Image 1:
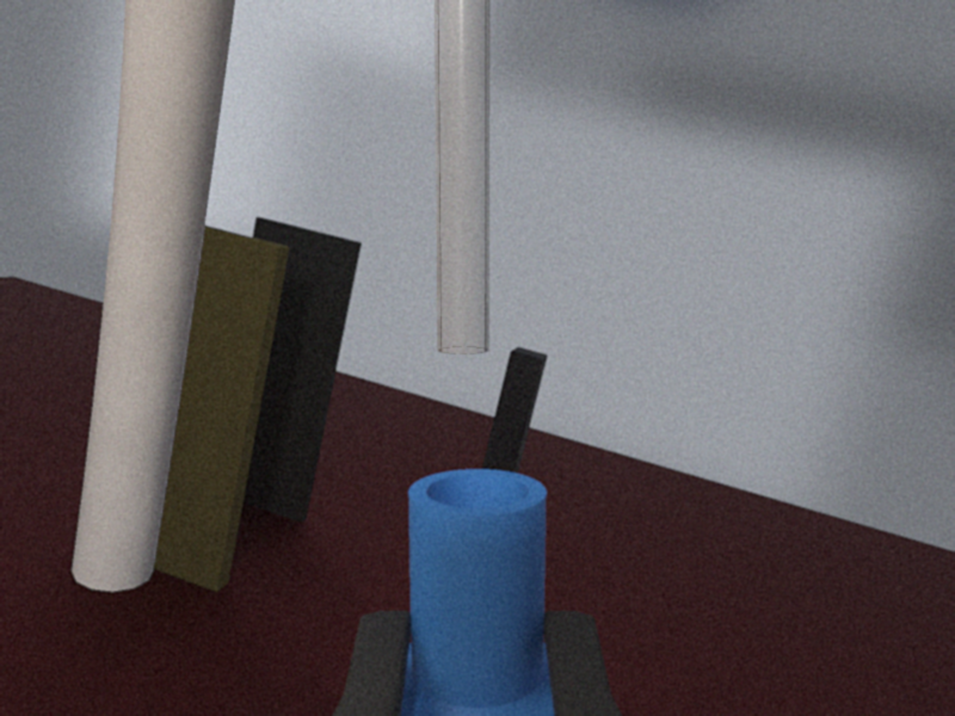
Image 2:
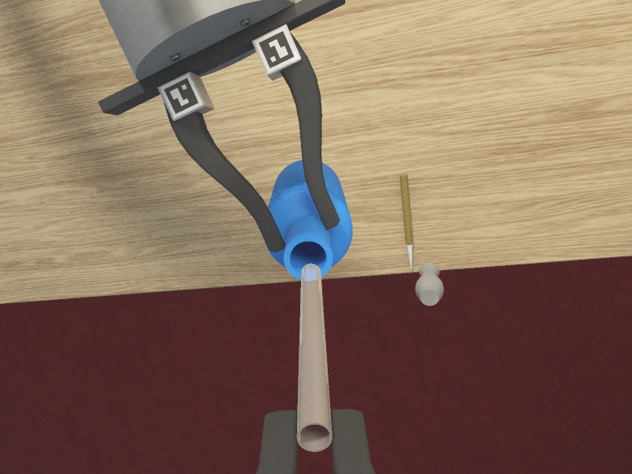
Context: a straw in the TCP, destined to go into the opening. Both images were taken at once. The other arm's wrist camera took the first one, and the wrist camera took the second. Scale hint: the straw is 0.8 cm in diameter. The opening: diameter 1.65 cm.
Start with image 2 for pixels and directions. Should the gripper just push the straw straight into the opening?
Yes. It's lined up and straight, so push it straight in.
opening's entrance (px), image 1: (477, 490)
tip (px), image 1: (463, 350)
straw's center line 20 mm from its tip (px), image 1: (462, 217)
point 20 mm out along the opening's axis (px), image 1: (477, 368)
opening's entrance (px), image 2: (308, 258)
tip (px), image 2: (311, 272)
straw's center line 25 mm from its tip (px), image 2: (311, 300)
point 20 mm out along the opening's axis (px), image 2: (308, 276)
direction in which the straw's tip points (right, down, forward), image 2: [-0.02, -0.32, 0.95]
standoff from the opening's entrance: 23.2 mm
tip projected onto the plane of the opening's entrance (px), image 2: (310, 252)
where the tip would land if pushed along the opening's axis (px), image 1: (463, 494)
